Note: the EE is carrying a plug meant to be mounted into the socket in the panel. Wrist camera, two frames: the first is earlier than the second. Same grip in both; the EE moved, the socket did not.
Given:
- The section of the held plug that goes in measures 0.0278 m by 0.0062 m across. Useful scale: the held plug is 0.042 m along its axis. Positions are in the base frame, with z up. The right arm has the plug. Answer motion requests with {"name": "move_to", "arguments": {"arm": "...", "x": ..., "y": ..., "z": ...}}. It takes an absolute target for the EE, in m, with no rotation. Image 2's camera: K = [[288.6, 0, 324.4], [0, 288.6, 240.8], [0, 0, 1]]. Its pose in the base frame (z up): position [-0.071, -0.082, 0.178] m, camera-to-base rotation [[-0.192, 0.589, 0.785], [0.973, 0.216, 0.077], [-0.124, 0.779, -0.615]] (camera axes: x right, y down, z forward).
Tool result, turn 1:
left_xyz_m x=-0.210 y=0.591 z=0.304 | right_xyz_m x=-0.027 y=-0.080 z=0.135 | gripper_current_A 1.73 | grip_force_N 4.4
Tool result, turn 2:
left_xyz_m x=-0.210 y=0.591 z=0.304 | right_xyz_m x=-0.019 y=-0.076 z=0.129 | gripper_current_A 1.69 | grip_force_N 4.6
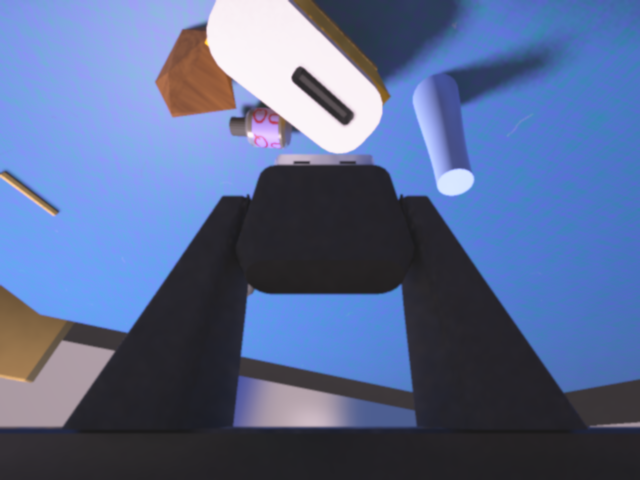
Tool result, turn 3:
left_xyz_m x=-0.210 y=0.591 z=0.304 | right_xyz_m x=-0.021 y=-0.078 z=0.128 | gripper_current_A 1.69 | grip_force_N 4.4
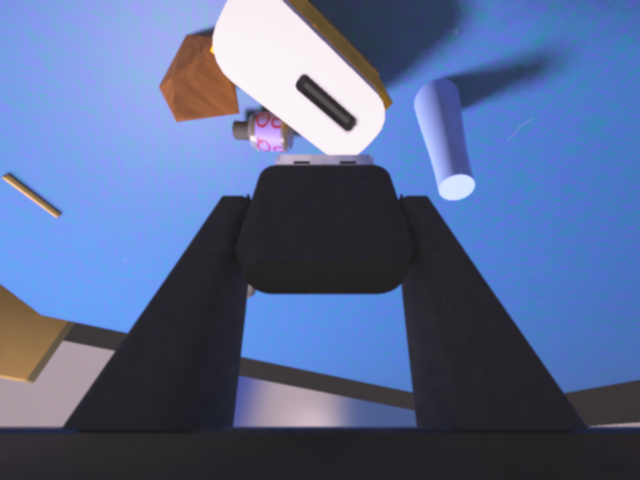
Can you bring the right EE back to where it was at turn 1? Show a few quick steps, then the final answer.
Now at x=-0.021 y=-0.078 z=0.128
Move by x=-0.006 y=-0.002 z=0.007
x: -0.021 - 0.006 = -0.027
y: -0.078 - 0.002 = -0.080
z: 0.128 + 0.007 = 0.135
Answer: {"name": "move_to", "arguments": {"arm": "right", "x": -0.027, "y": -0.080, "z": 0.135}}
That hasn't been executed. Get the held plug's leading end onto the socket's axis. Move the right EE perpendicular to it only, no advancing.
{"name": "move_to", "arguments": {"arm": "right", "x": -0.024, "y": -0.077, "z": 0.127}}
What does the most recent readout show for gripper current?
1.69 A
